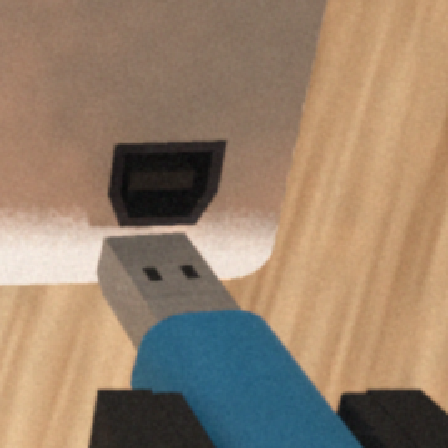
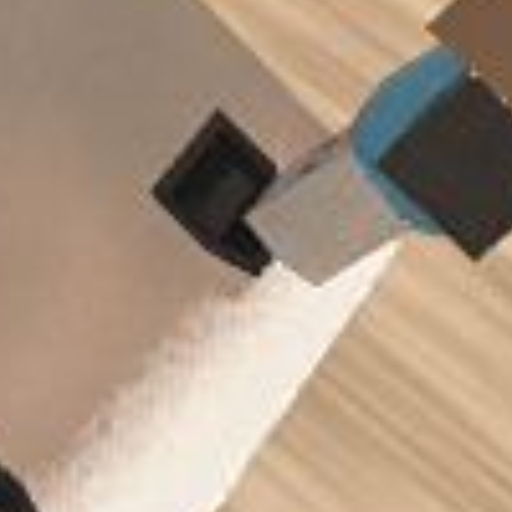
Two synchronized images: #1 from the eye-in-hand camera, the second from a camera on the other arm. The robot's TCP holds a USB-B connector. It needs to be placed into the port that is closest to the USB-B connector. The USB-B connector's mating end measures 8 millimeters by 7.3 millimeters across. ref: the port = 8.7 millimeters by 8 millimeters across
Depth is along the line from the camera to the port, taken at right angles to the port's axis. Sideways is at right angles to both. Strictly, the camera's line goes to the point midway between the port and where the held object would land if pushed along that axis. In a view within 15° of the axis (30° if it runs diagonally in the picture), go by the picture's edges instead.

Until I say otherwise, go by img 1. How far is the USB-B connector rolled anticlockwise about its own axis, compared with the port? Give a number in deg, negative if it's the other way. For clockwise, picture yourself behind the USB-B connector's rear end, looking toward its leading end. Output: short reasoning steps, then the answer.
Across its leading end, its midline runs from (96, 264) to (174, 259)
Matched to the port, that would run from (95, 266) to (175, 257)
So it's rolled about 3° clockwise
=> -3

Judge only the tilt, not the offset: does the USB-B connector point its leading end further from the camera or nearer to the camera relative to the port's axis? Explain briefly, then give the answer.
If it were straight, the USB-B connector would be seen about 42° from end-on
It's seen about 49° from end-on
Its rear end leans 49 - 42 = 7° further from the camera, so its leading end points nearer to the camera
=> nearer

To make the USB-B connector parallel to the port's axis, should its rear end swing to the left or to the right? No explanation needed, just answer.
left
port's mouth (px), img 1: (163, 184)
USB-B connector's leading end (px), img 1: (135, 262)
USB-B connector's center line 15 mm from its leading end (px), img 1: (212, 378)
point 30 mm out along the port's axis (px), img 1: (299, 404)
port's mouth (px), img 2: (232, 198)
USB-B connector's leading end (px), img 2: (296, 230)
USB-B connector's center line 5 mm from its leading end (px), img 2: (344, 201)
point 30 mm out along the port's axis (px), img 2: (485, 20)
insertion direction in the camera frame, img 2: [-0.57, 0.38, 0.72]
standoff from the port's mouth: 7.8 mm
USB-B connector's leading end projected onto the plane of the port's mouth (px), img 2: (235, 272)
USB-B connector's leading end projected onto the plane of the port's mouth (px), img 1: (110, 214)

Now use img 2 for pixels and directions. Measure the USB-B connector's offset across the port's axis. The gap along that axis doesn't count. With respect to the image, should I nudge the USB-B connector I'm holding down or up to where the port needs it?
up

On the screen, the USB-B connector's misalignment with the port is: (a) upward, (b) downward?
(b) downward
